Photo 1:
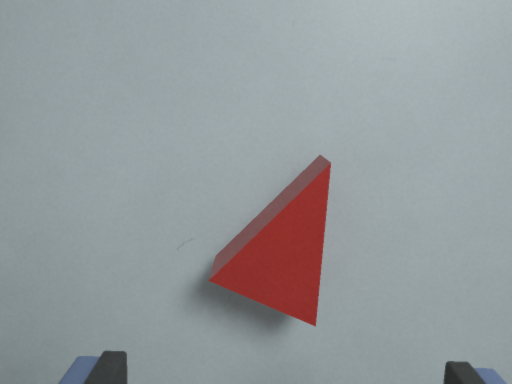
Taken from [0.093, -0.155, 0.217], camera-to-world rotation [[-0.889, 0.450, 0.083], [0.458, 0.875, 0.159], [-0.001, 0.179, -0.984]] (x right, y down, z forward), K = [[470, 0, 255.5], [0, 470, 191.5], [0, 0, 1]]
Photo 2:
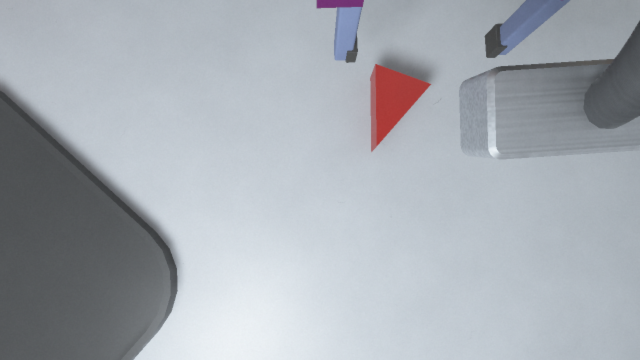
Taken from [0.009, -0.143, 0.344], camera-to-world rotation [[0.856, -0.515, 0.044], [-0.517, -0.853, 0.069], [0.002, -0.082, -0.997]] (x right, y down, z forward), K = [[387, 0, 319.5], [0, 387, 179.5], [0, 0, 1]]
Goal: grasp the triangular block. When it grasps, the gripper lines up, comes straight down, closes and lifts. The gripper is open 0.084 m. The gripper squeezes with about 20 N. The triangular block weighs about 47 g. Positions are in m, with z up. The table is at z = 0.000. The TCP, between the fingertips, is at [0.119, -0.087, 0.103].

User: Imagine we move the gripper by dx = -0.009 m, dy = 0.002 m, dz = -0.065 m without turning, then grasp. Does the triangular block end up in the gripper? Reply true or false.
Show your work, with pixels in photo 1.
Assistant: Open fingertips: [193, 278] and [401, 285]
Their height above the table: 0.037 m
Way in: clear.
Between the pads: nothing. They close 0.005 m short of it.
Answer: false

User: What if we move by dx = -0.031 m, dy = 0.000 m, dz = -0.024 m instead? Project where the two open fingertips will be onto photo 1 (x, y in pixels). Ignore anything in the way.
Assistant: [234, 291] and [503, 300]

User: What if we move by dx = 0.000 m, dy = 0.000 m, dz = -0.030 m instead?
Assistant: [152, 325] and [407, 333]
